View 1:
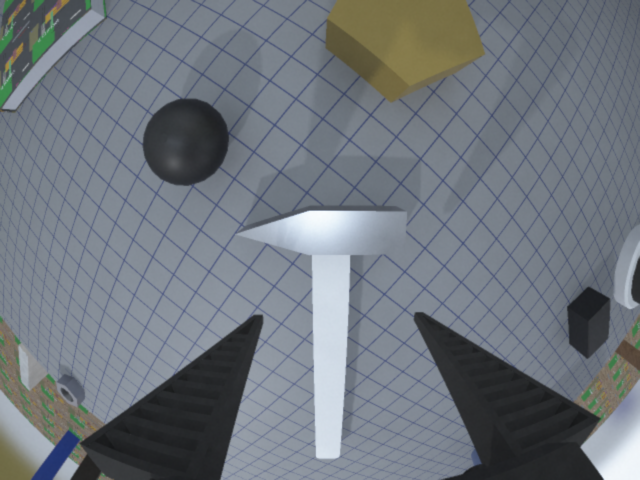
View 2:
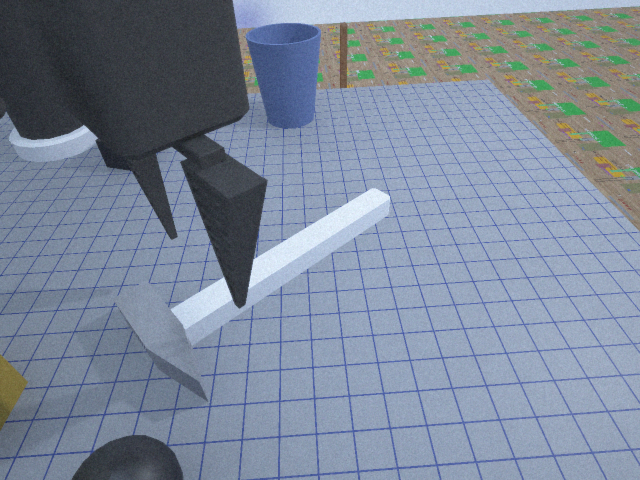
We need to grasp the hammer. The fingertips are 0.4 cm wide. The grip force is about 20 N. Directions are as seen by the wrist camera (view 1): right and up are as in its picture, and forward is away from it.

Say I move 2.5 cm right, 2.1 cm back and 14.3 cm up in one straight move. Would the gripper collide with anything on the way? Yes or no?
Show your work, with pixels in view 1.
Path of the gripper's tip: [340, 319] to [388, 29]
Height above the table: 4.0 cm to 2.5 cm
After 12.6 cm, a finger hits the pentagonal block at [461, 62].
Answer: Yes

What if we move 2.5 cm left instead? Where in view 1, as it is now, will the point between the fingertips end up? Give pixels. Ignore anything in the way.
[288, 318]

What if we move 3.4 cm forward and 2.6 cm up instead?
[336, 259]

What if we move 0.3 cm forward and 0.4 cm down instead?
[339, 324]

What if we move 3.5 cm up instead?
[340, 245]

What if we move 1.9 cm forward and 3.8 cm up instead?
[338, 240]

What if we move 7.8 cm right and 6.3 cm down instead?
[467, 408]
